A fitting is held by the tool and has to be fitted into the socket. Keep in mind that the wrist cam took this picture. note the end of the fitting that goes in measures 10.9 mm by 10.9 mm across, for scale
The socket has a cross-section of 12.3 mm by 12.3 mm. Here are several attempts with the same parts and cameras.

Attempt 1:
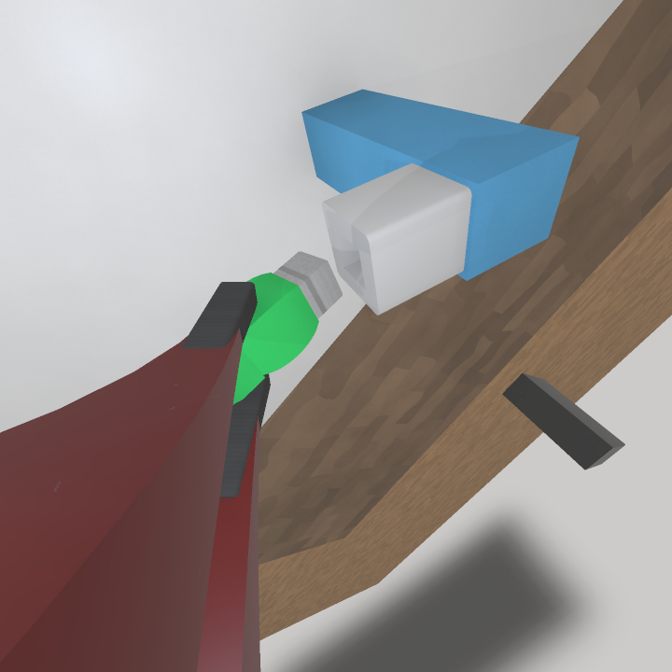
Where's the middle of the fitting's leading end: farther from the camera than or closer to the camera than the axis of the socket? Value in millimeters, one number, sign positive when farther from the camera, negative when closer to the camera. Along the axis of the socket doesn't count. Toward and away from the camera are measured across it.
-2.2

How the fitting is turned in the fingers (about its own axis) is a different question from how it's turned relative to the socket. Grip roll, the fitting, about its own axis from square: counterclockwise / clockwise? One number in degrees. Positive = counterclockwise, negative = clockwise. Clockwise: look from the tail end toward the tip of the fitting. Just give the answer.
5.5

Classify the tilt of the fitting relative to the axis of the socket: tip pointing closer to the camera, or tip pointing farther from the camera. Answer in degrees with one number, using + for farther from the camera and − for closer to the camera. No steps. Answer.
10.0
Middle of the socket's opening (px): (350, 259)
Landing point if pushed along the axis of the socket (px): (352, 257)

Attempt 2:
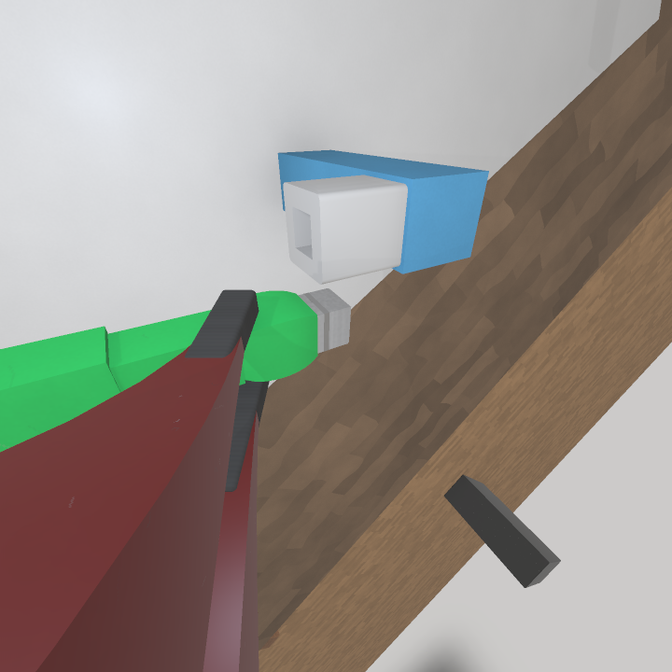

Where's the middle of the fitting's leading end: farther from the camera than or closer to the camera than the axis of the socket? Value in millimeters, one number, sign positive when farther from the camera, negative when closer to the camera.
-14.9

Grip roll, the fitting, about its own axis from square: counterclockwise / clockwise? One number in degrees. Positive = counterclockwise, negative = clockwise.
-0.3

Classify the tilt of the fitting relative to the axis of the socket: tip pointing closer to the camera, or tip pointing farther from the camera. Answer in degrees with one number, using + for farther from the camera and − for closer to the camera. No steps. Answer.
1.5
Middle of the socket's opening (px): (302, 232)
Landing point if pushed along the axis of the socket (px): (342, 314)

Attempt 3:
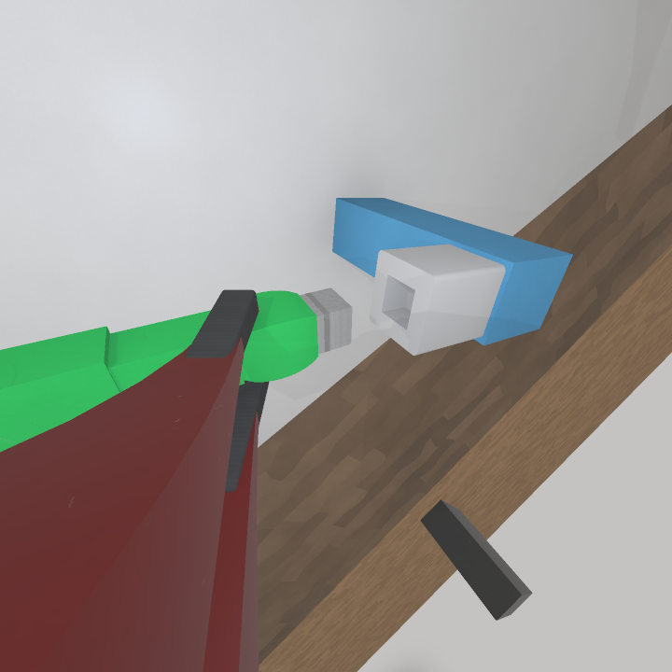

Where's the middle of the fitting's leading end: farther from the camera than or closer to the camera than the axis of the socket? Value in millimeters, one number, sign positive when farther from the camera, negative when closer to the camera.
-2.5

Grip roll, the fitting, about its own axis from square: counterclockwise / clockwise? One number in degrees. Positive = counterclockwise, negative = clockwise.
0.0

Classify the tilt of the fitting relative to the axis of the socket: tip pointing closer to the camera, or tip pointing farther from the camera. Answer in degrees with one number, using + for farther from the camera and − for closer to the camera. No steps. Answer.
-4.7
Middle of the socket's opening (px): (397, 301)
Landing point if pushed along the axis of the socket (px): (403, 303)

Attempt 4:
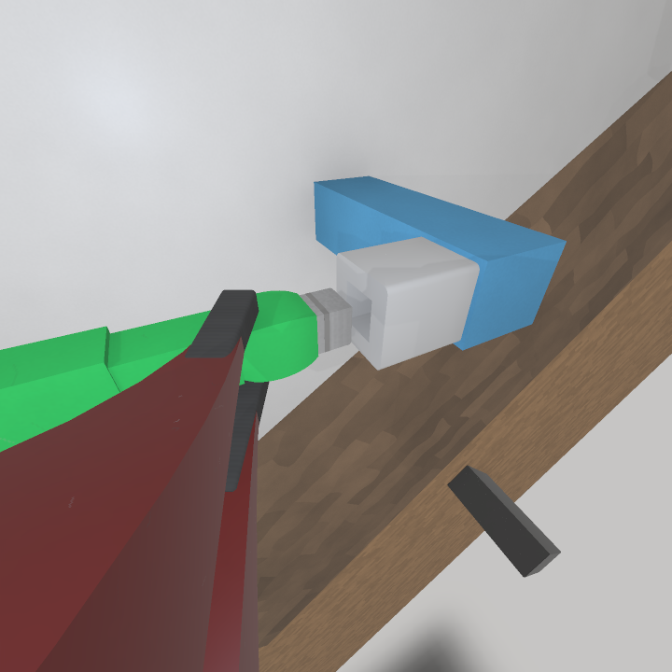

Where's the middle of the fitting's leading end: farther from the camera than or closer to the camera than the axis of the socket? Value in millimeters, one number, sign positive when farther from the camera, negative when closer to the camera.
0.0

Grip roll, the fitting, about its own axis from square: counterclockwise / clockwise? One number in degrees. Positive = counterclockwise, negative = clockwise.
0.0

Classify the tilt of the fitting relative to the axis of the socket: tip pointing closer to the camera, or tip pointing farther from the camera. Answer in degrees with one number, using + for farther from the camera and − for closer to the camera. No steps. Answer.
0.0
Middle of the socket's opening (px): (357, 310)
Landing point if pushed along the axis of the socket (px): (357, 310)

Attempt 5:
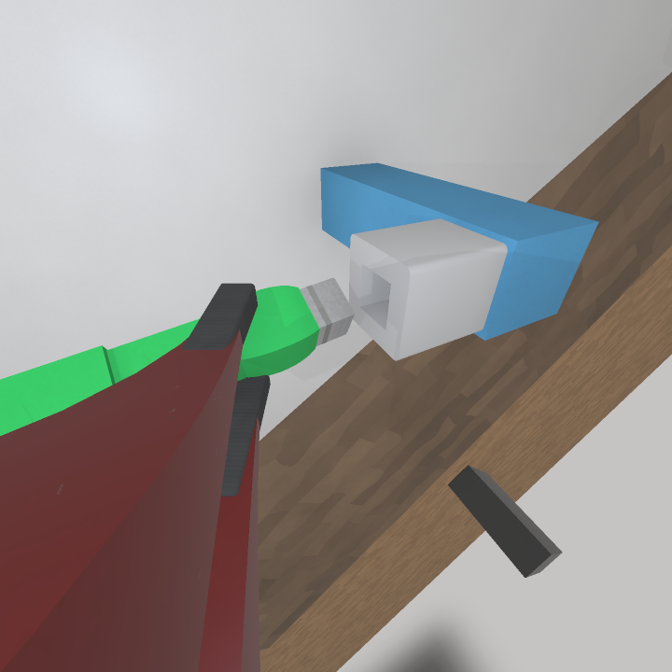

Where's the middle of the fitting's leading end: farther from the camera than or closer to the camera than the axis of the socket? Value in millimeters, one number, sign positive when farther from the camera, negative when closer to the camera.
6.1

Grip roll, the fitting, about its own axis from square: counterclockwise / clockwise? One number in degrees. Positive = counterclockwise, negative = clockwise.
-30.0

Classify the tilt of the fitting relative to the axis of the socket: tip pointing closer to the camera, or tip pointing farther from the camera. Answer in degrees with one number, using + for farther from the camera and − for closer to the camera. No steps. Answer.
-3.7
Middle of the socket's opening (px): (373, 296)
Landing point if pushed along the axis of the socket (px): (362, 300)

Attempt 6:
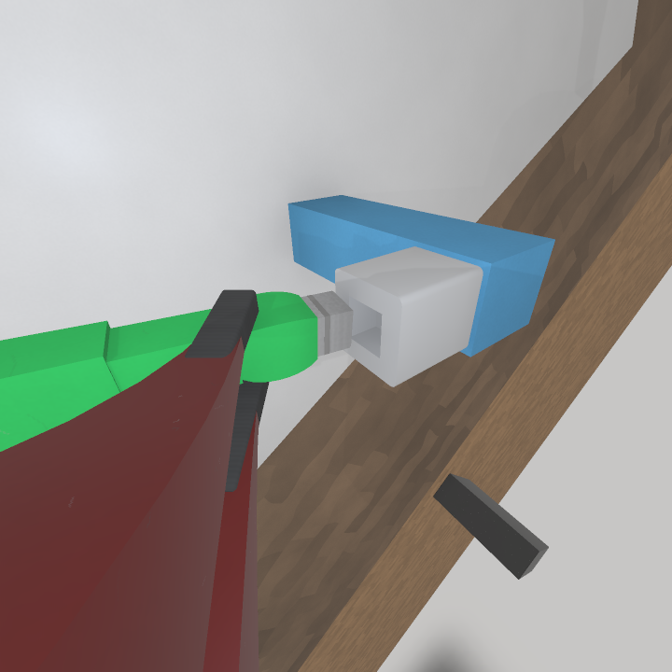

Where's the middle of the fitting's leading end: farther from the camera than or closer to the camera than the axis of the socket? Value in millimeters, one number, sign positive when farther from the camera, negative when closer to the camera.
4.6

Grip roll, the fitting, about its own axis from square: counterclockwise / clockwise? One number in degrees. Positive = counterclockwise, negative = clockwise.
0.2

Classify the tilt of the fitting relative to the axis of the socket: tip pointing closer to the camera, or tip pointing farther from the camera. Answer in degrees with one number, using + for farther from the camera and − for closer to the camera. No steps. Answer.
-6.2
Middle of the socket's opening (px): (364, 326)
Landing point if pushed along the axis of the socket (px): (349, 316)

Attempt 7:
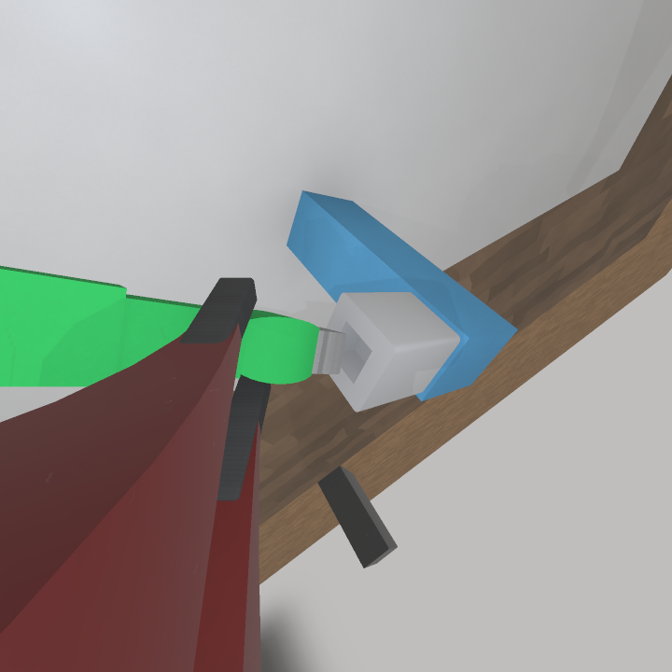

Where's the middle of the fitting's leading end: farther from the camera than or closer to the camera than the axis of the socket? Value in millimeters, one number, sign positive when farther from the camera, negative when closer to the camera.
4.0

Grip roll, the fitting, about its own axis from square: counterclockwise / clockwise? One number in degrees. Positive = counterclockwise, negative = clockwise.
20.7

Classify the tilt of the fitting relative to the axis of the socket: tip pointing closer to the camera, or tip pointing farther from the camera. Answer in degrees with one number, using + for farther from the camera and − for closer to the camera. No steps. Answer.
2.3
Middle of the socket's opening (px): (349, 352)
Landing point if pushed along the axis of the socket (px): (340, 348)

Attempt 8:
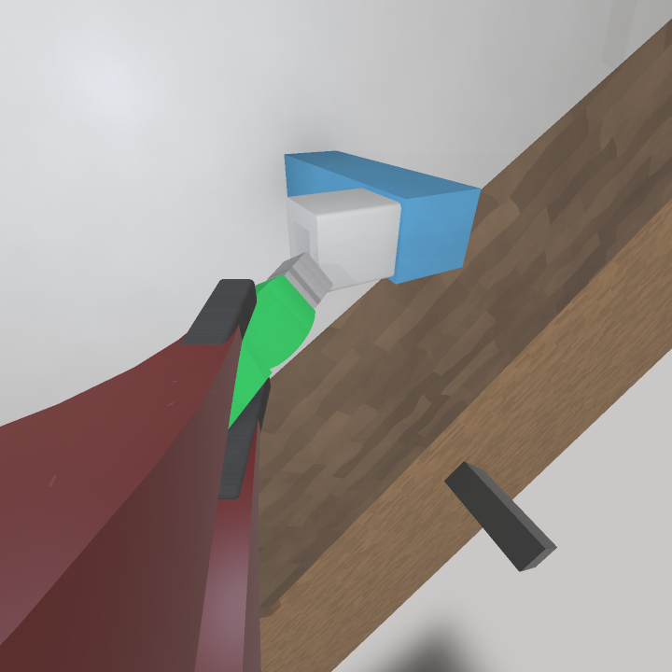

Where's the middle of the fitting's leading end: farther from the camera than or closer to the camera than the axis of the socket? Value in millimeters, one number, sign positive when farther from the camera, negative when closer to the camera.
-17.7

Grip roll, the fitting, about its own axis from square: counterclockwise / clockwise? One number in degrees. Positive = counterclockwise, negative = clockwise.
31.8

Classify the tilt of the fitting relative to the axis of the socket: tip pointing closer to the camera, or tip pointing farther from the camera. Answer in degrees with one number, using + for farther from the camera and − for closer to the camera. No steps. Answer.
18.6
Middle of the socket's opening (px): (302, 245)
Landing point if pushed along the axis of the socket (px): (329, 267)
